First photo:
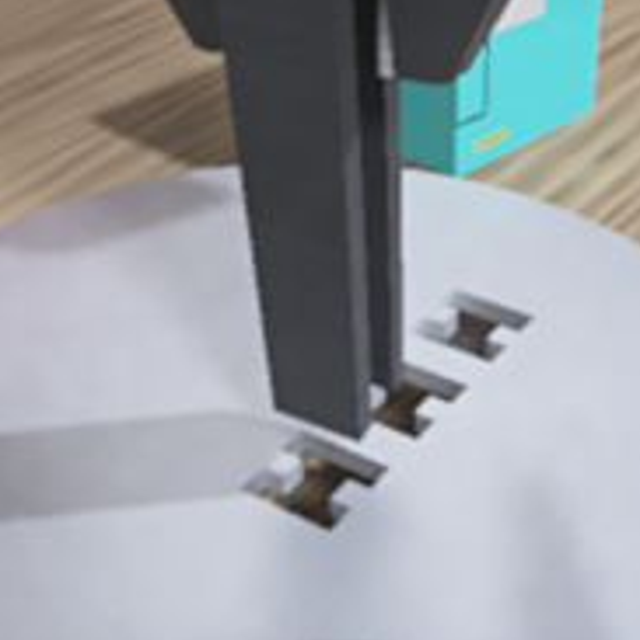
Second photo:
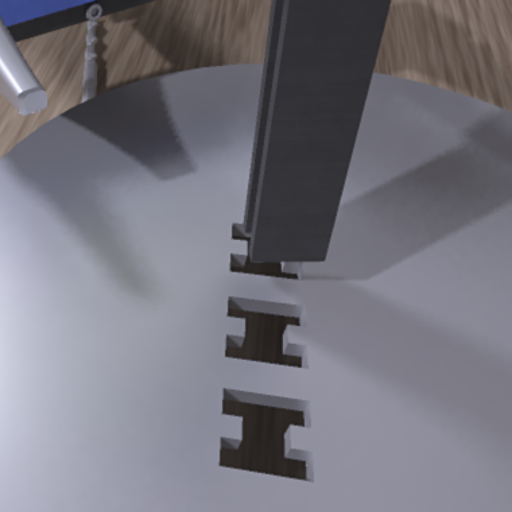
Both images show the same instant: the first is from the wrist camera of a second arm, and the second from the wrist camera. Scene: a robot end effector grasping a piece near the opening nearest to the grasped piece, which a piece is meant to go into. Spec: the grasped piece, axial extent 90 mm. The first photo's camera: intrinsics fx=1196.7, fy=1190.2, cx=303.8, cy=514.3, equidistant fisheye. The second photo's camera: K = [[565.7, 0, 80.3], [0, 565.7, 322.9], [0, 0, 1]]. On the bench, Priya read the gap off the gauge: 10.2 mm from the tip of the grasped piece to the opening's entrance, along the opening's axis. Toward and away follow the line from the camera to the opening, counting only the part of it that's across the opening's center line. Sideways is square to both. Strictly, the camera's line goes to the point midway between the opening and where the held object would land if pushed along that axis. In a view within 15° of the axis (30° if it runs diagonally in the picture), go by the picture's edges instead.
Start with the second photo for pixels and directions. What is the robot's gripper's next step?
Swing the piece's top 7 degrees right and 8 degrees to the near side, pivoting on its leading end. Turn it 6 degrees clockwise, as seen from its top. Move the piece 3 mm left and 8 mm to the far side. Then slide it straight in.
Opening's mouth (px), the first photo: (315, 478)
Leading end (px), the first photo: (339, 396)
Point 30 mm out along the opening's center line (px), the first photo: (306, 316)
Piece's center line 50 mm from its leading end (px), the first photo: (319, 130)
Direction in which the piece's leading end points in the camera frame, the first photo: [0.07, 0.57, 0.82]
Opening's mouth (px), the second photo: (266, 250)
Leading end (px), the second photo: (281, 244)
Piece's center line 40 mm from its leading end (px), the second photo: (318, 44)
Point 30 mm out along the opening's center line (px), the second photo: (302, 141)
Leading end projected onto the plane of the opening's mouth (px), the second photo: (270, 275)
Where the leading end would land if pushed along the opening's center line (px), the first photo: (341, 446)
